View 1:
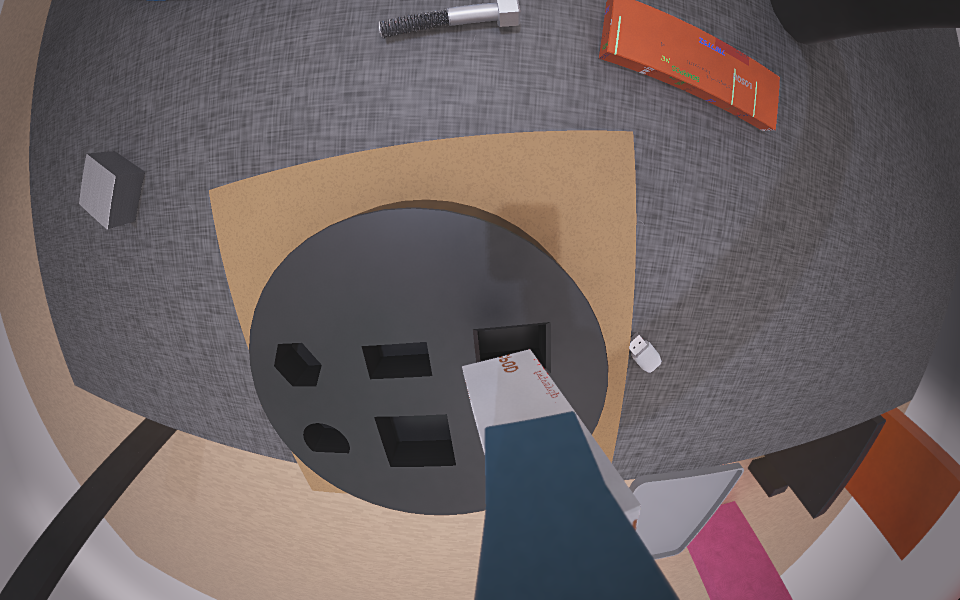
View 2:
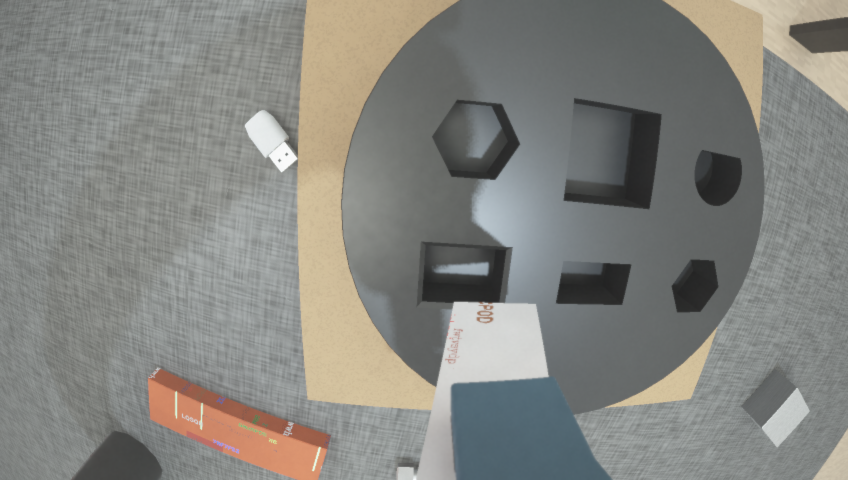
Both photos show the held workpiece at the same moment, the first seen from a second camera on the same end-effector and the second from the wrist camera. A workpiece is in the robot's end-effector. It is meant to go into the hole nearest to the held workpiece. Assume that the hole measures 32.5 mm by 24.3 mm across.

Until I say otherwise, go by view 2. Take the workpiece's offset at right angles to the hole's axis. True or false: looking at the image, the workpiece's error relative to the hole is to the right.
True
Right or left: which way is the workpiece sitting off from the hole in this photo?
right
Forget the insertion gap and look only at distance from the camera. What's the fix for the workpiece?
Move it toward the camera.
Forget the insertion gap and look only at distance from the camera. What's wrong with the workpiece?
Too far from the camera.
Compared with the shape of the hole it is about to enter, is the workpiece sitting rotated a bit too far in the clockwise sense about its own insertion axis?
No
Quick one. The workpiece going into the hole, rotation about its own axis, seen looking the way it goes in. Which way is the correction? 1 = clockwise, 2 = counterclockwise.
1
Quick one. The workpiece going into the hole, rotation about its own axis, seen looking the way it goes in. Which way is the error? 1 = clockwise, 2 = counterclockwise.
2
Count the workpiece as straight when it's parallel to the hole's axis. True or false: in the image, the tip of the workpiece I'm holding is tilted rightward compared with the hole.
True
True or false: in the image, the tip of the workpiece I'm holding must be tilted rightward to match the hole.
False
